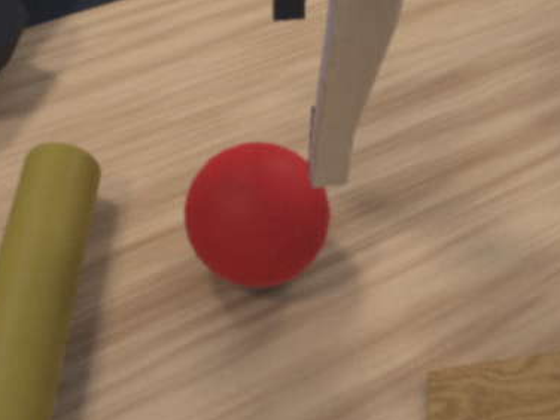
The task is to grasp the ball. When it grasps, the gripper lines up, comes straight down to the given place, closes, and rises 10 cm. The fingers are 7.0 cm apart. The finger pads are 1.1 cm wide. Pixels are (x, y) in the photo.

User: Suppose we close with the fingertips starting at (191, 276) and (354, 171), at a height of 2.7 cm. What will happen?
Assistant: It's held firmly, and lifts cleanly.
